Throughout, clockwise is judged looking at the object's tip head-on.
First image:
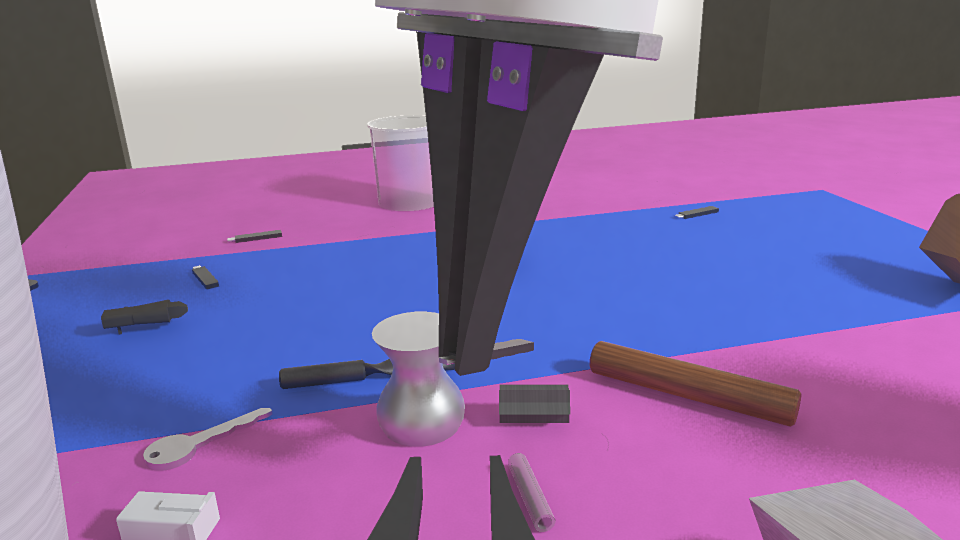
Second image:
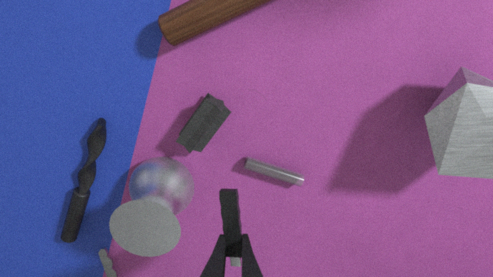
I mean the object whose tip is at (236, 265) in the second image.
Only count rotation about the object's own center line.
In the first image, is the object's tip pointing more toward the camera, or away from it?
toward
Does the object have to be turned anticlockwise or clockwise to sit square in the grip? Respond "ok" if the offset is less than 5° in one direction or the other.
clockwise
